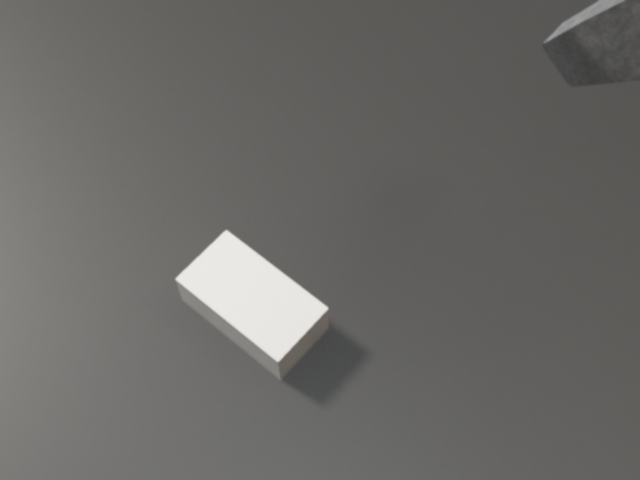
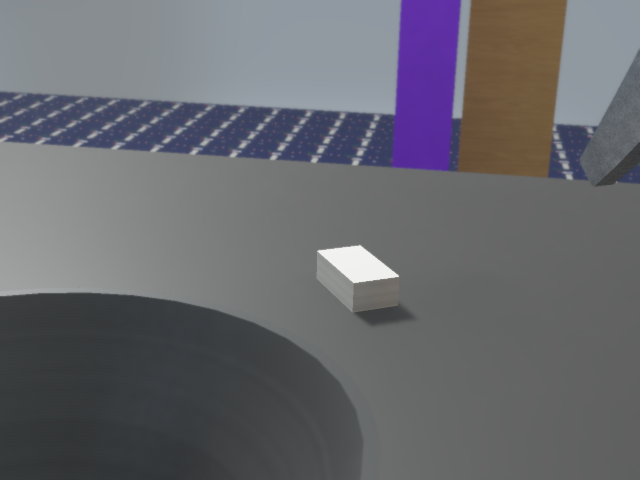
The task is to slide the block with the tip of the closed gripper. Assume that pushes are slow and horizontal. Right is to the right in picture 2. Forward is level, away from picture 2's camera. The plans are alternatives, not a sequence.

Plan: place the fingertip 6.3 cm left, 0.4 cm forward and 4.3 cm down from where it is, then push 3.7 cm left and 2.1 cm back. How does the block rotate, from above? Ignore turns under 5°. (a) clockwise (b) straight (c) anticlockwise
a

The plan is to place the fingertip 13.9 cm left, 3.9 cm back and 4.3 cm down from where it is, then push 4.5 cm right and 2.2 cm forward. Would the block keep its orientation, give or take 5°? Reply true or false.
false

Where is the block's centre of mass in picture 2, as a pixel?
(356, 277)

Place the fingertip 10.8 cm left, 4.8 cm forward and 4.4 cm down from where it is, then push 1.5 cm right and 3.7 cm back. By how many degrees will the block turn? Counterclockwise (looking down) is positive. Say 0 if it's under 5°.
-14

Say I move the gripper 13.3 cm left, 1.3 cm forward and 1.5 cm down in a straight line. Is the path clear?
Yes.

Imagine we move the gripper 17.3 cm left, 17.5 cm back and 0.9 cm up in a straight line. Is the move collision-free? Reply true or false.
true

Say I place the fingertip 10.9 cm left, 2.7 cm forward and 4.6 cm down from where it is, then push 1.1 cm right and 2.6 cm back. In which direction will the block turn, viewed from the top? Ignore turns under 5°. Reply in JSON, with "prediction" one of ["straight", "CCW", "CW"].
{"prediction": "straight"}

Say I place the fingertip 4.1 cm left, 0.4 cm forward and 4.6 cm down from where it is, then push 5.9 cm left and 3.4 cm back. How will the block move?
It slides, and turns clockwise by about 55° (seen from above).

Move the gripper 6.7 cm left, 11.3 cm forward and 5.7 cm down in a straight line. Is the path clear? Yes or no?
No
